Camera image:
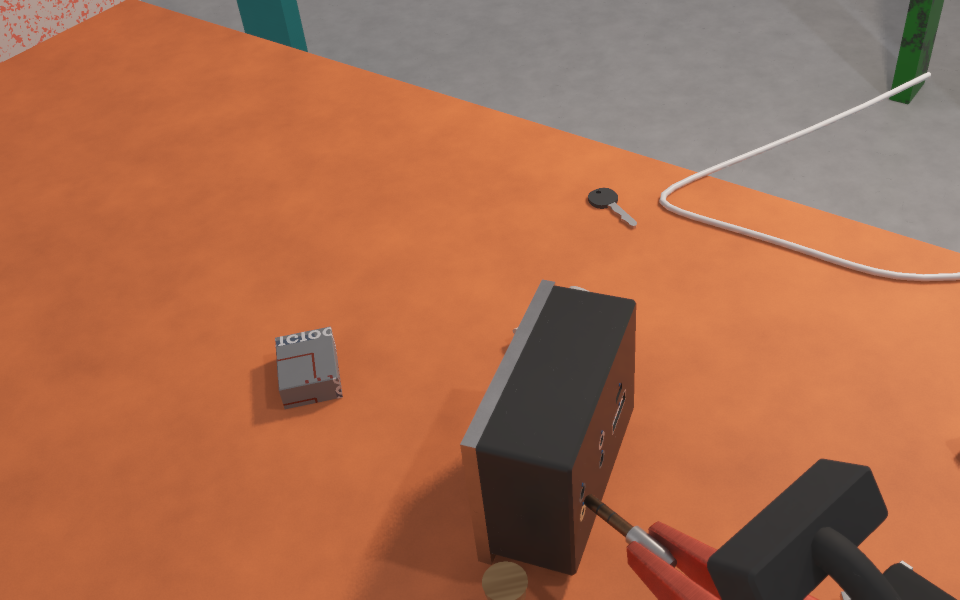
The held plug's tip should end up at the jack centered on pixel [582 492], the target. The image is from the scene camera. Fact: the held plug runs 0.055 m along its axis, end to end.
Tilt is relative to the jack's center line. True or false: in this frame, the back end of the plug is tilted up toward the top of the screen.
False

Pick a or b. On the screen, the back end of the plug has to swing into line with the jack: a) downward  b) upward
b

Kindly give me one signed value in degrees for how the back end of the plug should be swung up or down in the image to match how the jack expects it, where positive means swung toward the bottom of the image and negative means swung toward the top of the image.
-21.1°

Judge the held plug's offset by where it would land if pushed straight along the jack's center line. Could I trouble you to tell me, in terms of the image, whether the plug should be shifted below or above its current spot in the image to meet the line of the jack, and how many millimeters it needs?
Above, 2.3 mm

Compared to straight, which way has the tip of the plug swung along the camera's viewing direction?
Away from the camera

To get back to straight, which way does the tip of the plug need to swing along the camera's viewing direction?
Toward the camera

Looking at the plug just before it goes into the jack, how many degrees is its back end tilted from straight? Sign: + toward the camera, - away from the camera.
+21.7°
